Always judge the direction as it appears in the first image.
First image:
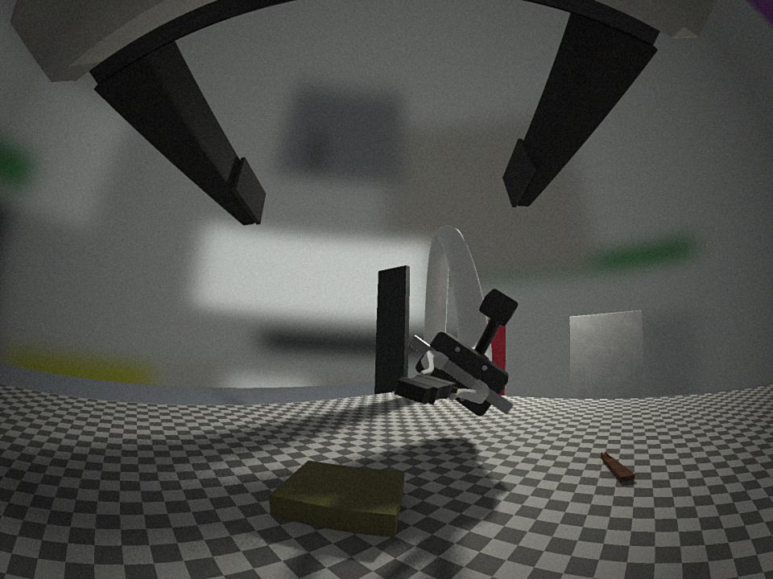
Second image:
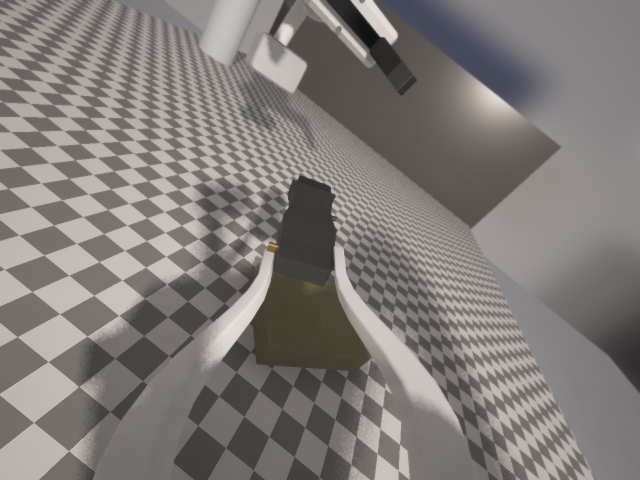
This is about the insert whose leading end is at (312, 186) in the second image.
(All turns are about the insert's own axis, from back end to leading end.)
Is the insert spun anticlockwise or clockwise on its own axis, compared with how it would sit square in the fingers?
Anticlockwise
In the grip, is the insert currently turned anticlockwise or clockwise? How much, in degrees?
20.4° anticlockwise
